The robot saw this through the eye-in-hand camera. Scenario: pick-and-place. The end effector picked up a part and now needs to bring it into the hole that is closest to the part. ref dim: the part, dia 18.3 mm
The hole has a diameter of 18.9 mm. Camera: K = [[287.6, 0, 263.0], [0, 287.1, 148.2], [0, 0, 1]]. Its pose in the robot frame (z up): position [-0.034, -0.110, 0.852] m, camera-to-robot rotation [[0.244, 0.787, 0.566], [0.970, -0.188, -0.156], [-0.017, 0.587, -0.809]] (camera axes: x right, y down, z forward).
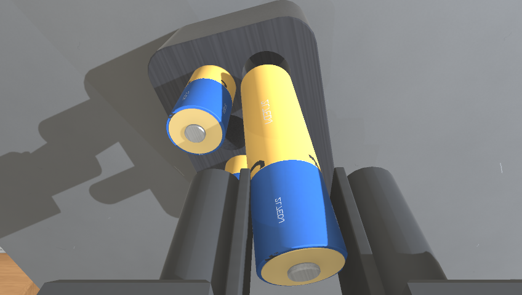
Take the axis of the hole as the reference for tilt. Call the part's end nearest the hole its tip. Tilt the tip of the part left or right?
Right
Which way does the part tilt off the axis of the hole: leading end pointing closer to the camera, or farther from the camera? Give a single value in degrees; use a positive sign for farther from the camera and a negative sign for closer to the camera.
-8
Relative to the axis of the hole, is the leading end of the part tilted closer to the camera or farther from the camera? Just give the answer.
Closer
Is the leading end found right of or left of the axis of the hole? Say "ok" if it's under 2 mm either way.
ok
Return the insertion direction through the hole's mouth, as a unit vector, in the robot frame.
[0.00, 0.00, -1.00]
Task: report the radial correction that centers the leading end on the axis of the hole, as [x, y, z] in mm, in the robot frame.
[0.2, -0.1, 0.0]
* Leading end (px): (266, 87)
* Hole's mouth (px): (266, 75)
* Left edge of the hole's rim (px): (242, 74)
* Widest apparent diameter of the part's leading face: 51 px
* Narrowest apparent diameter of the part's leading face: 44 px
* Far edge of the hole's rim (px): (266, 97)
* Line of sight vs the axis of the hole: 22°
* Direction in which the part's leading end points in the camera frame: [-0.10, -0.70, 0.71]
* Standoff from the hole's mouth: 11.9 mm
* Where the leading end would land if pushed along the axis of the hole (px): (266, 74)
